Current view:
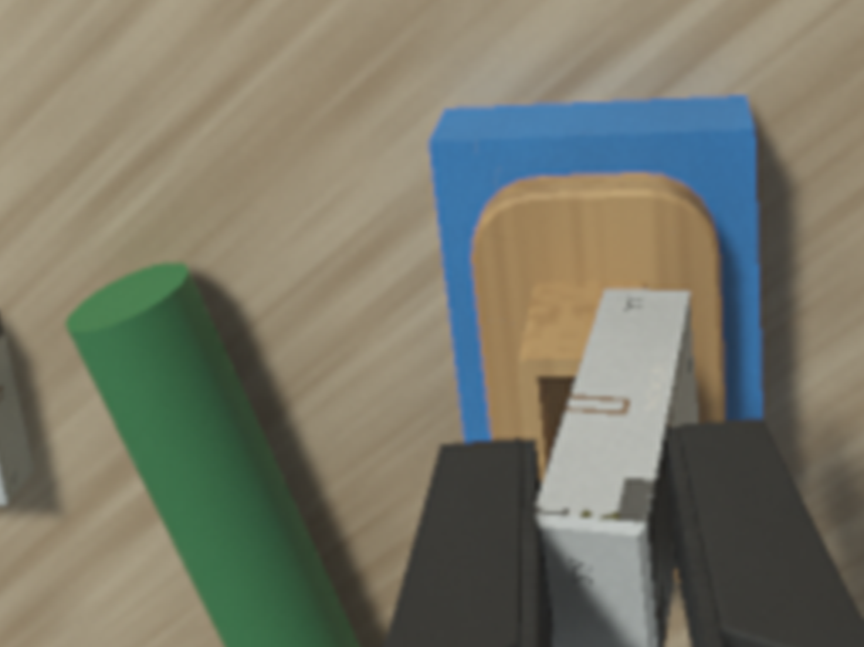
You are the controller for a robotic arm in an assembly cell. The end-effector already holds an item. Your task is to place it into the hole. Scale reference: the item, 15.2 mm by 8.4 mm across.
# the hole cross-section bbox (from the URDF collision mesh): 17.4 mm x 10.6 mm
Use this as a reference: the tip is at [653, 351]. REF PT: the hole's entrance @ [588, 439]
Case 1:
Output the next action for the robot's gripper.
Tilt the item's tail end 8° to the right and 3° nearer to the camera, pivoting on its tip. Shift the item 6.7 mm to the left and 19.3 mm further from the camera. Then guide it straight in.
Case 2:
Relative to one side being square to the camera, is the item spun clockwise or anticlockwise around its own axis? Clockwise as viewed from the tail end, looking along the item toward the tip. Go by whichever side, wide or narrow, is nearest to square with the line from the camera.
Anticlockwise
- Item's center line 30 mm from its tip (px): [602, 580]
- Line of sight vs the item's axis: 36°
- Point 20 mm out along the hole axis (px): [577, 567]
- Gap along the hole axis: 10.6 mm
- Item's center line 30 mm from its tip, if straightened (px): [654, 572]
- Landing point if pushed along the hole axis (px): [652, 298]
